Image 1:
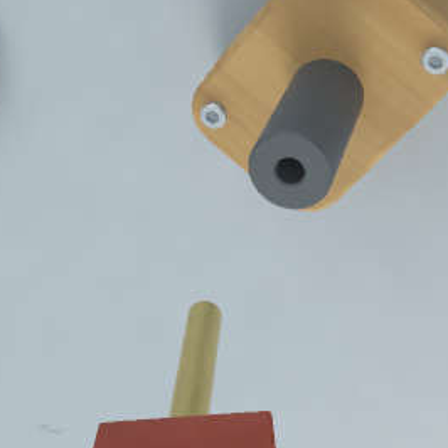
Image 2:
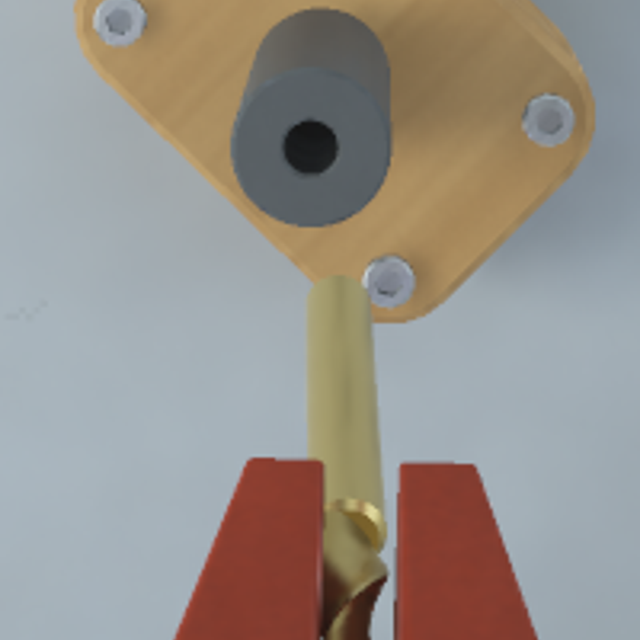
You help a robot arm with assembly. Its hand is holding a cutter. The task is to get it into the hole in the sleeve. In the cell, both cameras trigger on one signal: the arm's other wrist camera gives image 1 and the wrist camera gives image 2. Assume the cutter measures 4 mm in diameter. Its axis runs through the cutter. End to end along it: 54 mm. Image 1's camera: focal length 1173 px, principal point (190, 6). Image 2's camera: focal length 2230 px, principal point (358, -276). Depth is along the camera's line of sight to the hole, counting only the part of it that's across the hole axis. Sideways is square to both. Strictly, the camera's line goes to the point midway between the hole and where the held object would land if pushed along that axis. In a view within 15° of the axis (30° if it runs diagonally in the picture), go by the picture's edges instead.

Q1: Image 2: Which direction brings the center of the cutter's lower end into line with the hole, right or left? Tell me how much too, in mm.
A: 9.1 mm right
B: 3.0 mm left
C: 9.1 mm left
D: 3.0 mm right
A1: B
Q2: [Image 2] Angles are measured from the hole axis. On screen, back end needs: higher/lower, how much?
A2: Higher, 12°
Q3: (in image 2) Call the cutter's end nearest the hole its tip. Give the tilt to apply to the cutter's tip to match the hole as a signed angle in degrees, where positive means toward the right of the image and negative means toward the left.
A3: +2°
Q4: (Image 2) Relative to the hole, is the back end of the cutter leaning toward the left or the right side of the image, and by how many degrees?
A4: Toward the right side, 2 degrees
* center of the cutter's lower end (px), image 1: (205, 314)
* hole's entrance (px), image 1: (289, 171)
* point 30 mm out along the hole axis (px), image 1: (239, 276)
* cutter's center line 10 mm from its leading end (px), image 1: (197, 363)
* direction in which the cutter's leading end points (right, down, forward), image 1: [0.09, -0.27, 0.96]
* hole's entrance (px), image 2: (310, 148)
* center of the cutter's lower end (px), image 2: (338, 302)
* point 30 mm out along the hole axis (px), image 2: (296, 248)
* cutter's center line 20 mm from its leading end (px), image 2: (345, 488)
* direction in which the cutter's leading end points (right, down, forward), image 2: [-0.03, -0.23, 0.97]
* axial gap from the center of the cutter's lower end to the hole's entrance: 43.5 mm
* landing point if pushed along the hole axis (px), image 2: (348, 144)
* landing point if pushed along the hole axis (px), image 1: (285, 153)
